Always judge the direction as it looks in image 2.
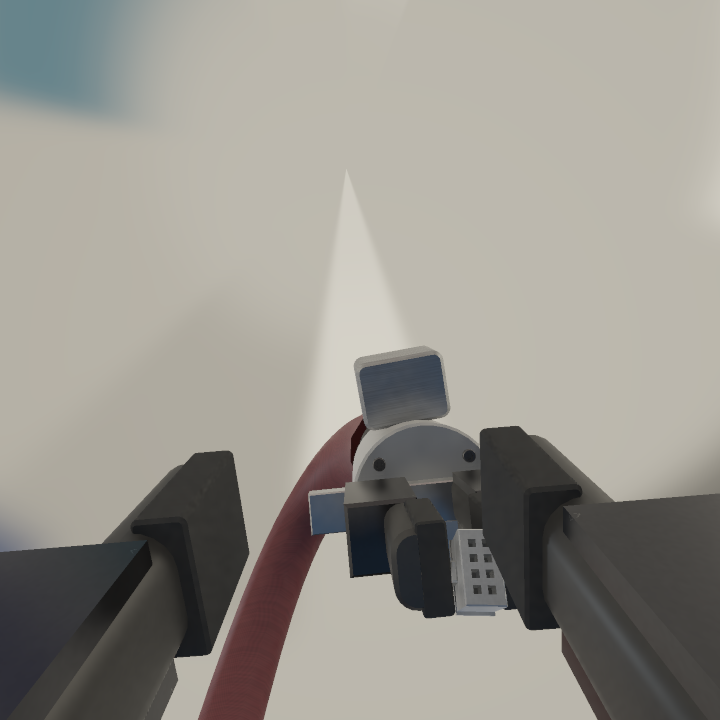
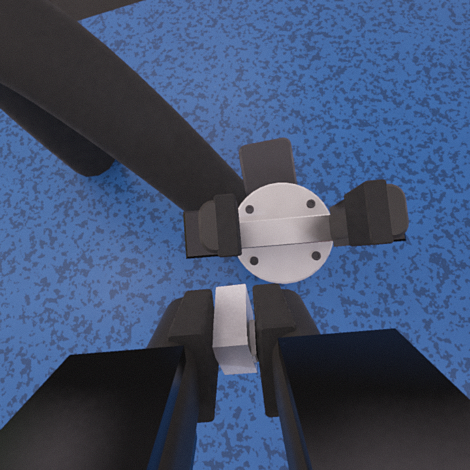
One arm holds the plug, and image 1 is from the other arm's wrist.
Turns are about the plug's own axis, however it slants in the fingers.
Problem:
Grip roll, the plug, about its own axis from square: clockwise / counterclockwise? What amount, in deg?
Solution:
counterclockwise, 6°
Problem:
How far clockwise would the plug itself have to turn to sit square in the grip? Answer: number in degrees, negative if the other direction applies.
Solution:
6
